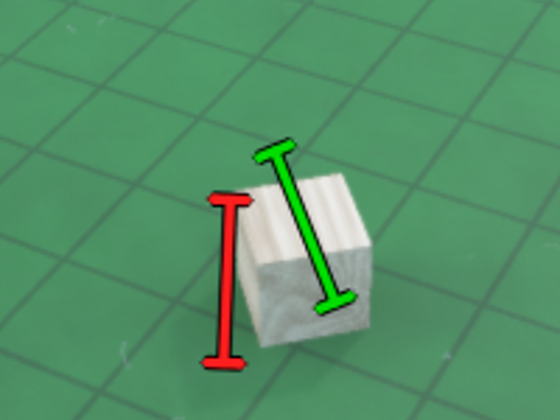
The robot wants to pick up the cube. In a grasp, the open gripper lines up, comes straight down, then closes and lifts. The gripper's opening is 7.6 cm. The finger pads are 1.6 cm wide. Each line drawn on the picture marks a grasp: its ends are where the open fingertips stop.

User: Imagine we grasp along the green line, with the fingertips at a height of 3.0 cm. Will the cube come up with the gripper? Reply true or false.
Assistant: true
